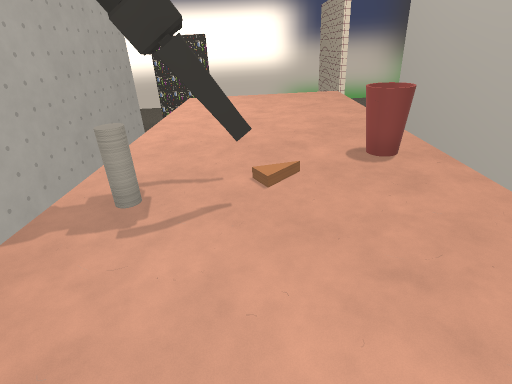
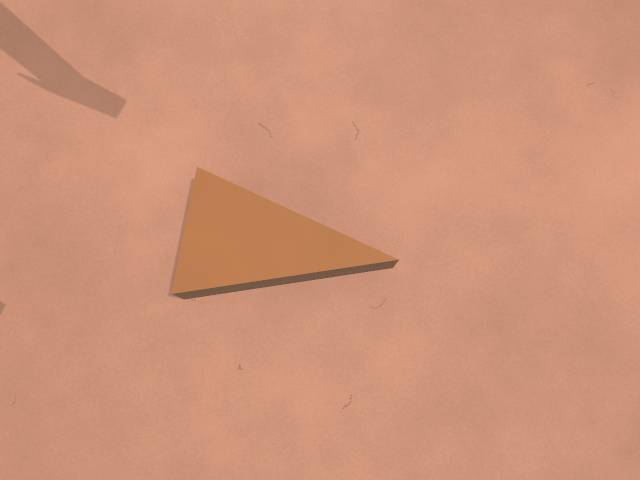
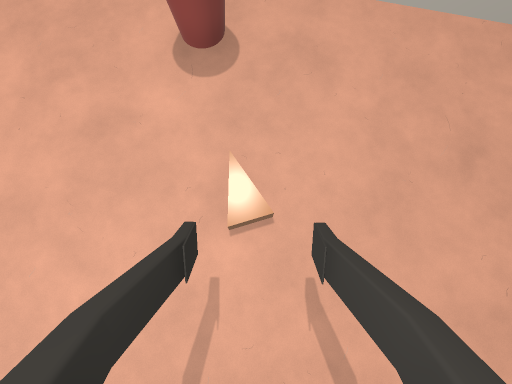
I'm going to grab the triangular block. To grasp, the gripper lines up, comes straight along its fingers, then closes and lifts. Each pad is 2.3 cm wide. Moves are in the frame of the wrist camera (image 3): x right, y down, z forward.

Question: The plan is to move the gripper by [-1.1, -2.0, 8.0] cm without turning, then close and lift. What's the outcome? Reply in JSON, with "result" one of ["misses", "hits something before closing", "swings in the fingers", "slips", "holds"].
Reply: {"result": "holds"}
